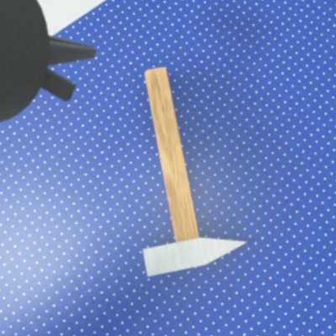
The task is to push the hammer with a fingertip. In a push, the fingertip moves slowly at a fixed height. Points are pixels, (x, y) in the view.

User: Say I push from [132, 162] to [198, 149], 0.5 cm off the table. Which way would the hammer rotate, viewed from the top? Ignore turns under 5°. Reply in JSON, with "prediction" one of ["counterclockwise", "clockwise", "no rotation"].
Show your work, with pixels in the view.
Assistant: In the view, it goes mostly right.
The center of mass is at [185, 242].
The push's line passes above the center of mass.
Pushing right, above the center of mass, turns it clockwise.
Answer: {"prediction": "clockwise"}
